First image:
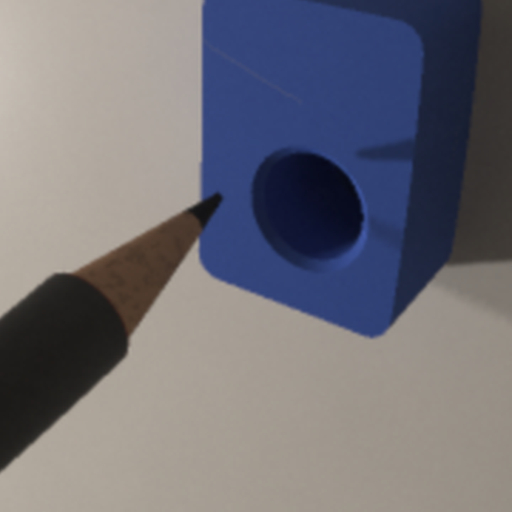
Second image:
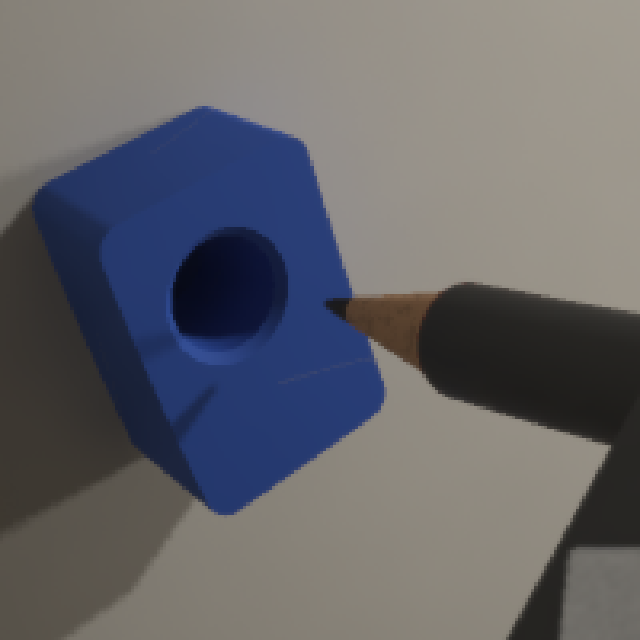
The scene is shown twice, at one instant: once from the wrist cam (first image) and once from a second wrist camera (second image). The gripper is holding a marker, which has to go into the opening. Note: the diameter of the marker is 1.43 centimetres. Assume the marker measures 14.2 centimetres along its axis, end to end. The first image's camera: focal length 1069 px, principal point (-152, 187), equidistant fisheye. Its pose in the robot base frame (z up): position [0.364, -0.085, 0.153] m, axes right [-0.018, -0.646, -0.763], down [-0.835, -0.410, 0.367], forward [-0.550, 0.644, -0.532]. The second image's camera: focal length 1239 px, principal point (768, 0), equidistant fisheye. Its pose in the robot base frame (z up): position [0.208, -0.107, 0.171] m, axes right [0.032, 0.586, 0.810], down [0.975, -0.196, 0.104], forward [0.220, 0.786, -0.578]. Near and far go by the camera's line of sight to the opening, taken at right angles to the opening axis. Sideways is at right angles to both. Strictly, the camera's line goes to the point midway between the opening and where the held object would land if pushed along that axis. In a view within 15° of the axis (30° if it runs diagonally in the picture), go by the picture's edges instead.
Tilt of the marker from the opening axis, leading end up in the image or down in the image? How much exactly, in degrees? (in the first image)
up, 6°
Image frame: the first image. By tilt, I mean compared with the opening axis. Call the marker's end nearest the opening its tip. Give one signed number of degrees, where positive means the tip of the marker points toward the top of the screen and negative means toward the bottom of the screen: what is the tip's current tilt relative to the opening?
6
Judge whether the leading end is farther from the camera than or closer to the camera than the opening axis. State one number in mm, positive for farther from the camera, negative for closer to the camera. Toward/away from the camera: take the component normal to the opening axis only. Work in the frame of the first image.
4
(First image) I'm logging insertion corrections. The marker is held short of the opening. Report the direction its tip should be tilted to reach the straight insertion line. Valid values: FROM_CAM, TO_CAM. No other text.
FROM_CAM
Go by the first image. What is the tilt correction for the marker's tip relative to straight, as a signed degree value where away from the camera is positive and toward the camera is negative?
+7°
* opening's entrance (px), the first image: (308, 210)
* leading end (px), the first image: (218, 196)
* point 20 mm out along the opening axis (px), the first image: (238, 268)
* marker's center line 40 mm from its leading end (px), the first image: (39, 359)
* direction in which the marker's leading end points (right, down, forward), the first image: [0.74, -0.50, 0.45]
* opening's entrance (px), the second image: (228, 296)
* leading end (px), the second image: (328, 303)
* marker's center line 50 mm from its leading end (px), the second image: (573, 367)
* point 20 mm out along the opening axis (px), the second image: (307, 341)
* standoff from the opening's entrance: 10 mm
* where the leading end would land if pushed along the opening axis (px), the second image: (290, 284)
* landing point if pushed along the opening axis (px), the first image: (253, 172)
